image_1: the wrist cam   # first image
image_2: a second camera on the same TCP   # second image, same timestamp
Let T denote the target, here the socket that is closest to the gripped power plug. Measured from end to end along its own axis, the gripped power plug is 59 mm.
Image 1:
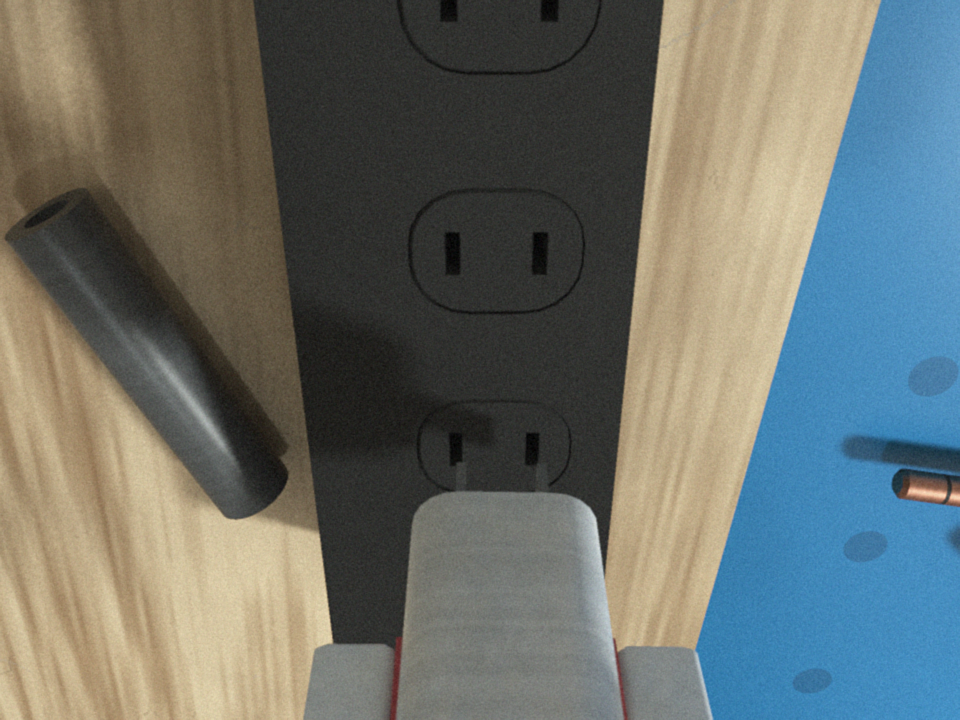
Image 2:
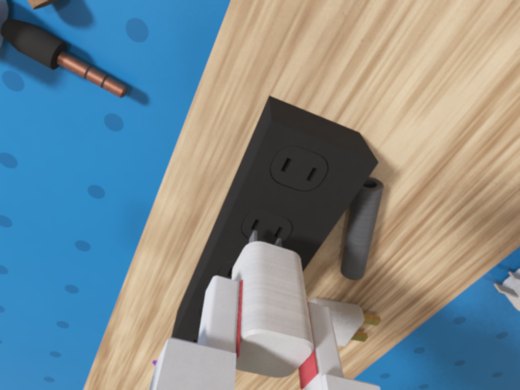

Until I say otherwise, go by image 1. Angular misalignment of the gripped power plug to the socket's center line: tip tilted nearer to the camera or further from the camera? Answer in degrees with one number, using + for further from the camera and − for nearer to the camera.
0
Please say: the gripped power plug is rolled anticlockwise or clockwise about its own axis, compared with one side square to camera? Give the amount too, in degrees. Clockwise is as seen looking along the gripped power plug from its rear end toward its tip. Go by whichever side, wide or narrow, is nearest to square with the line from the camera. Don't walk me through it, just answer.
3 degrees clockwise
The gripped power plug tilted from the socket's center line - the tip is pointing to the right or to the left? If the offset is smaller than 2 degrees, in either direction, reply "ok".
ok
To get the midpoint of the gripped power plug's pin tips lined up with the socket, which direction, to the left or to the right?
Left
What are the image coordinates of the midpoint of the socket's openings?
(493, 449)
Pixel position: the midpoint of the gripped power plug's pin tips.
(500, 476)
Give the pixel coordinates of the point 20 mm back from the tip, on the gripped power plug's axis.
(503, 568)
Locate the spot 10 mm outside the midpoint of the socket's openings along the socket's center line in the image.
(495, 489)
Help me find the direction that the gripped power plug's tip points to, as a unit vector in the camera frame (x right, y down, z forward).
[0.00, -0.56, 0.83]
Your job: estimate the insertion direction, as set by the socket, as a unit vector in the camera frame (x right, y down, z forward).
[-0.01, -0.56, 0.83]
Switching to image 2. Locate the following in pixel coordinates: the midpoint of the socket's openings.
(267, 228)
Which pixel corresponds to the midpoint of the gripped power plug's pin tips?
(265, 238)
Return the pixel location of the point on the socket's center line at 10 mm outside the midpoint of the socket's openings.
(267, 242)
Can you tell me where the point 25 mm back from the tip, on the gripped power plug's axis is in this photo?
(266, 278)
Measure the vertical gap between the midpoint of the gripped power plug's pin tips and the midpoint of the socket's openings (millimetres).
7
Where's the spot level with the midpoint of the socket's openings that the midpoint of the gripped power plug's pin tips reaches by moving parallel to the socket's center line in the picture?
(264, 228)
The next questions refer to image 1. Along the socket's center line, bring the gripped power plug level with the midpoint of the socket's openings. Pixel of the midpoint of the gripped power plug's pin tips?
(499, 447)
